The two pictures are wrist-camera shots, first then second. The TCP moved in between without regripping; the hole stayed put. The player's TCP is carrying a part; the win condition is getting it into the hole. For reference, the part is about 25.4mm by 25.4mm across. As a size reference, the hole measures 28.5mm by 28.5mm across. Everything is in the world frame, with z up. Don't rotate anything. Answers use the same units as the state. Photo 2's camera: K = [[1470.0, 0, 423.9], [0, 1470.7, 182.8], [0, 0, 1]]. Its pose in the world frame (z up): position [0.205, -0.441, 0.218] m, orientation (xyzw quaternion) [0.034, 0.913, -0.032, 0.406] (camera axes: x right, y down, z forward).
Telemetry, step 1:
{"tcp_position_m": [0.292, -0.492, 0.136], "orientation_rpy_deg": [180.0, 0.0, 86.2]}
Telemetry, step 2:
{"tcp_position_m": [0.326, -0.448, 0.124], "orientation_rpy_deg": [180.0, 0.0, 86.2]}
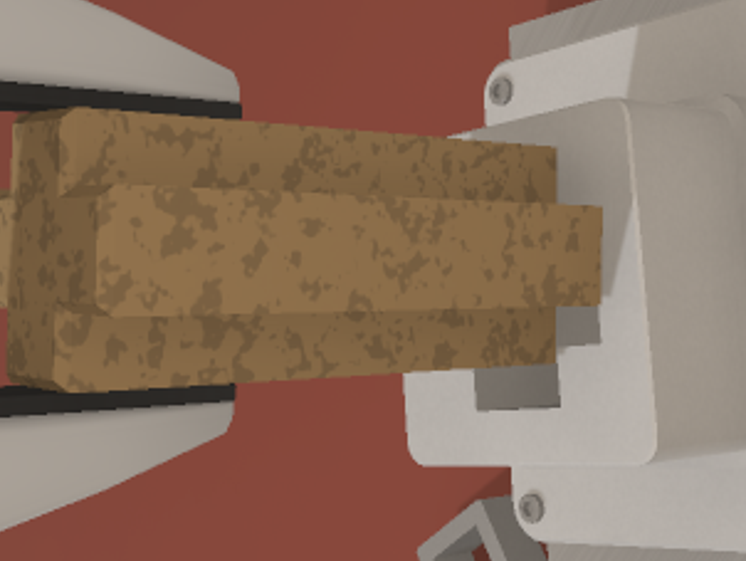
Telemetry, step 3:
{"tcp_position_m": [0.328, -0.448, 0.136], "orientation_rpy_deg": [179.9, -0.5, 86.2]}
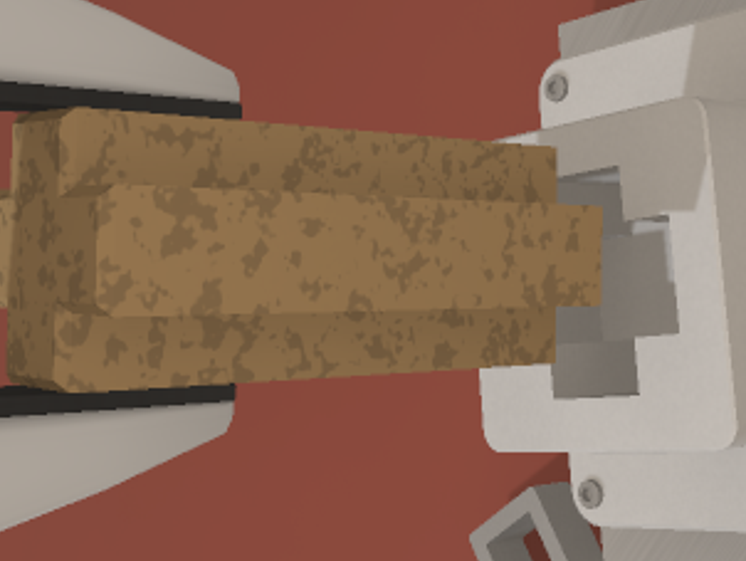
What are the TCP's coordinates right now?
[0.328, -0.448, 0.136]
